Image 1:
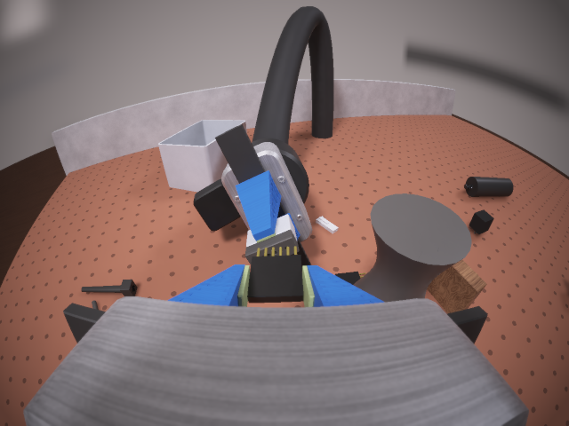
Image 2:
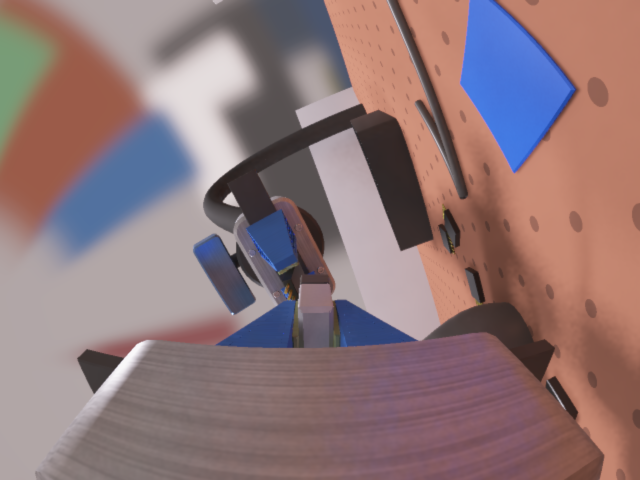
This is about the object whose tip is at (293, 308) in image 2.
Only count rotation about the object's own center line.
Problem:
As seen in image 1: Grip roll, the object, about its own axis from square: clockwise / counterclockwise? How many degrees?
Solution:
Counterclockwise, 5°
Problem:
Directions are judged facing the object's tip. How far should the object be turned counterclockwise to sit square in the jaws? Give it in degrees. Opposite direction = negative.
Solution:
+5
